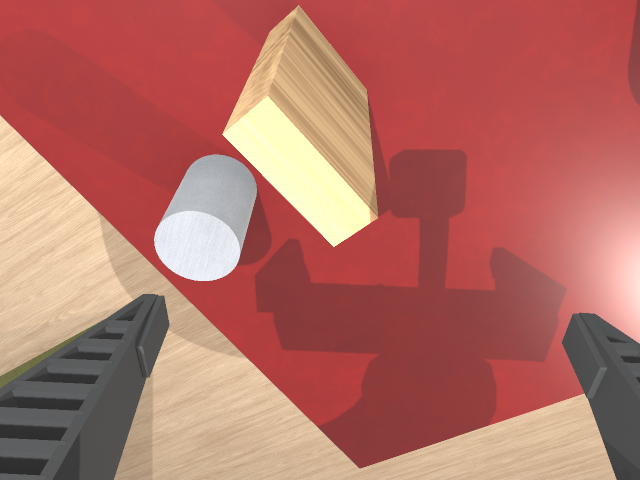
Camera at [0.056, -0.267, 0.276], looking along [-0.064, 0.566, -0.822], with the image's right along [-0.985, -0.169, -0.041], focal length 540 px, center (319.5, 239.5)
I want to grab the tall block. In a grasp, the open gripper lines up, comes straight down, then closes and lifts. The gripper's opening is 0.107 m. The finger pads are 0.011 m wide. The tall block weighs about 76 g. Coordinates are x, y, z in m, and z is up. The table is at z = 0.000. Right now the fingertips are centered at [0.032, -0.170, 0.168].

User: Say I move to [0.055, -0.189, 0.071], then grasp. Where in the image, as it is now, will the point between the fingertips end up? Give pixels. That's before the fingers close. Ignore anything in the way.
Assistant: [310, 104]

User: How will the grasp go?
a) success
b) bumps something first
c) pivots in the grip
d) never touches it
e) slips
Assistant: a

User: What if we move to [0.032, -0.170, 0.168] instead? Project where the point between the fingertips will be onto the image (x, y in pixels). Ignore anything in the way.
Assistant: [365, 319]

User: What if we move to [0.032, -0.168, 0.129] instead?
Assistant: [360, 242]

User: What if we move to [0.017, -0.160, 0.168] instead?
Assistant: [408, 353]

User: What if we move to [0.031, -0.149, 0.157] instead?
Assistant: [352, 343]

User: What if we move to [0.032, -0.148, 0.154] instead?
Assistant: [348, 337]

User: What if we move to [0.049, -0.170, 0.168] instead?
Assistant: [303, 309]

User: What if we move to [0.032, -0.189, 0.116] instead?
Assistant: [373, 167]

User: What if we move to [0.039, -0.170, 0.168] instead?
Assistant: [337, 314]
